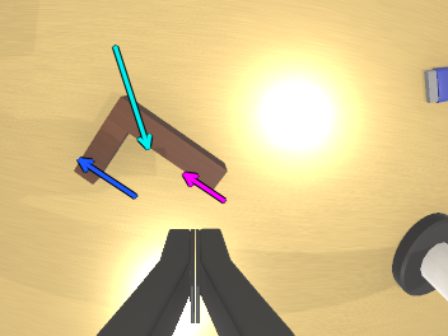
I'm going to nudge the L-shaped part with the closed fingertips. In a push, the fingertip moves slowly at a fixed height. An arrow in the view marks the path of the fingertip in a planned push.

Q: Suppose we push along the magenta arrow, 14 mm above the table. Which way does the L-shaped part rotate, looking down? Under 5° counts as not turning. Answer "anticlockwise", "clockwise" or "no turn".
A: no turn
